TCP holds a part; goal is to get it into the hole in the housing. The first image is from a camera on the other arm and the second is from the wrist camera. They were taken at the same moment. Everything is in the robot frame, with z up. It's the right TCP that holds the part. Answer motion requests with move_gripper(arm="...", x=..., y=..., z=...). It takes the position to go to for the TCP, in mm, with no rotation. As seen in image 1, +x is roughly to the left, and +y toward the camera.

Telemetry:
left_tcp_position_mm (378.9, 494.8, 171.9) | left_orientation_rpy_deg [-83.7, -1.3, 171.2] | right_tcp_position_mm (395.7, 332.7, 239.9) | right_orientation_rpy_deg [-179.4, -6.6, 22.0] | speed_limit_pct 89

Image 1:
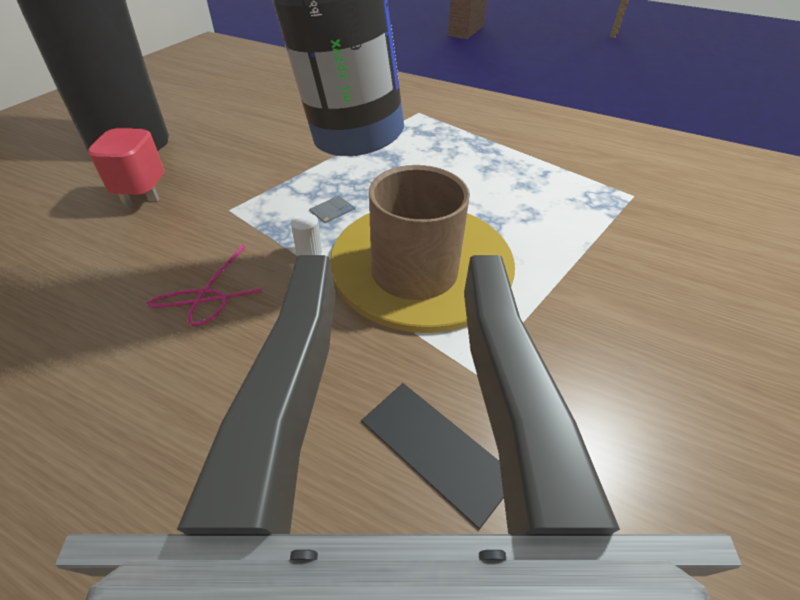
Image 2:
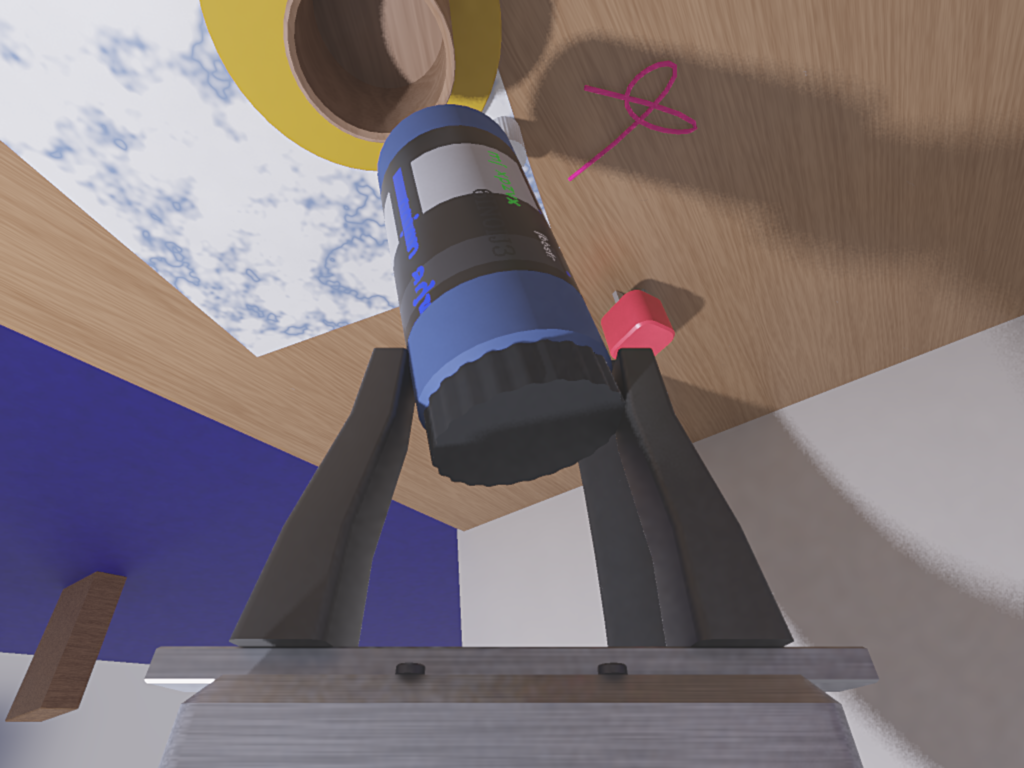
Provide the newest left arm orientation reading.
[-83.7, -1.3, 171.2]
